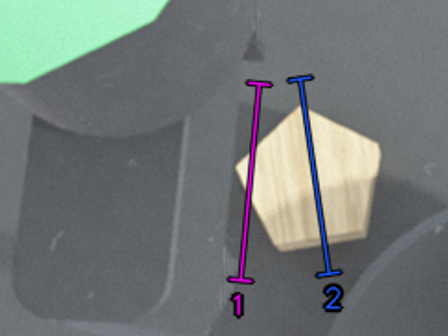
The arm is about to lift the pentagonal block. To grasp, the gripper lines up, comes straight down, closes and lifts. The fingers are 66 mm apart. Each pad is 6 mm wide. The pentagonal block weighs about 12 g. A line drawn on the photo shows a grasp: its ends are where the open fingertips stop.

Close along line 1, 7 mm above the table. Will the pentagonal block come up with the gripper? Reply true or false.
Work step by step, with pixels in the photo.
Open fingertips: [240, 280] and [259, 83]
Way in: clear.
The fingers overlap it by 8 mm from their tips.
They meet a corner or a slope.
That's too steep for friction to hold.
Answer: false
